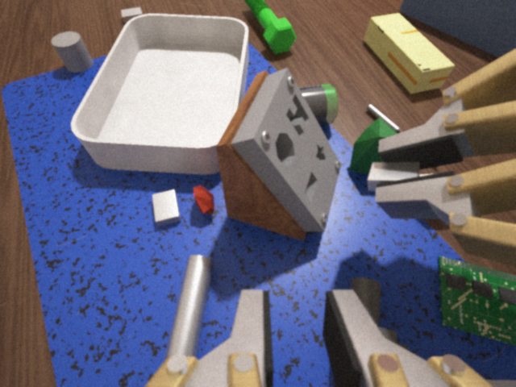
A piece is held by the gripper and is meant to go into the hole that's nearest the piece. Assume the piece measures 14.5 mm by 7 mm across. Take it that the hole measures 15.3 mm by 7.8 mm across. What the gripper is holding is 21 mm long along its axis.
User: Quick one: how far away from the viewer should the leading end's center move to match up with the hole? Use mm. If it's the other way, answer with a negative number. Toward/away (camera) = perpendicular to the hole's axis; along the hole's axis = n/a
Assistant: -5

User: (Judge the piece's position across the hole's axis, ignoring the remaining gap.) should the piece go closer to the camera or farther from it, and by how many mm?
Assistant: closer to the camera, 5 mm

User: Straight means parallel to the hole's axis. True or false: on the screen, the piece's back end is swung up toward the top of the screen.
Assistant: False

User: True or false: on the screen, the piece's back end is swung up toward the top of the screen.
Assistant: False

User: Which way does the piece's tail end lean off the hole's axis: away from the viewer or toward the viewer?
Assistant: away

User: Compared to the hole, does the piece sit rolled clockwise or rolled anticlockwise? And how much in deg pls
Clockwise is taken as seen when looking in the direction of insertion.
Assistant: clockwise, 13°

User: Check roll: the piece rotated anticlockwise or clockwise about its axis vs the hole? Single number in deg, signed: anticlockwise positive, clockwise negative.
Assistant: -13

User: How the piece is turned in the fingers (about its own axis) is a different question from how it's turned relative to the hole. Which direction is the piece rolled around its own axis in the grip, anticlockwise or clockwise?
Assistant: clockwise

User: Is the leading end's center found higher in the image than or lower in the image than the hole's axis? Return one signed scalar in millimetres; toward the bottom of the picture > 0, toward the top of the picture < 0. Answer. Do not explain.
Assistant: -2

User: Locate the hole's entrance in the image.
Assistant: (311, 186)

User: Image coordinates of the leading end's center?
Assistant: (370, 176)

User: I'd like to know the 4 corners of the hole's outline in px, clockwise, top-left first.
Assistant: (311, 171), (317, 180), (311, 202), (304, 193)

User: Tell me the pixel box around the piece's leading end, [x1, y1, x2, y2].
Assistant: [367, 162, 373, 190]

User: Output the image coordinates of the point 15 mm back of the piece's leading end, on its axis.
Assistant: (404, 176)

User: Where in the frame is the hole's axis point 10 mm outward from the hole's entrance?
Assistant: (328, 184)

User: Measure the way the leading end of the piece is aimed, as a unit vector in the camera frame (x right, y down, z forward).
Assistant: [-0.86, -0.05, 0.51]

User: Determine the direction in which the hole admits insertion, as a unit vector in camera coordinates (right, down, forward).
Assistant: [-0.78, 0.07, 0.62]

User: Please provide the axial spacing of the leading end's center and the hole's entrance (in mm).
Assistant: 30 mm

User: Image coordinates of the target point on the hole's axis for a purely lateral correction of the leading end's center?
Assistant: (367, 180)

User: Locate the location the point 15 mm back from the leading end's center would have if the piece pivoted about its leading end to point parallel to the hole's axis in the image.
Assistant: (404, 172)

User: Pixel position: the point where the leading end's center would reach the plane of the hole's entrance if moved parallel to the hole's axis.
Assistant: (314, 182)
